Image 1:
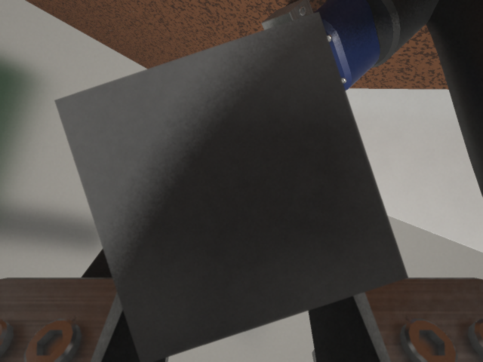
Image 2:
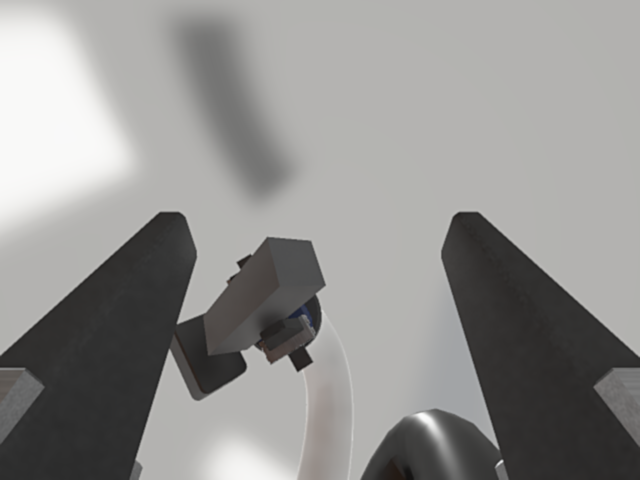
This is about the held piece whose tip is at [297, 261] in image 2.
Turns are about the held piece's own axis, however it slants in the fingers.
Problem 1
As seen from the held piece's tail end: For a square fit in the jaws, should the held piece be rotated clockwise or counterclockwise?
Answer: Clockwise

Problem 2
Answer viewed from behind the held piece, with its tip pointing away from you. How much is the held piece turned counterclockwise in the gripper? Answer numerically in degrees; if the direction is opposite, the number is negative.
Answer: 18
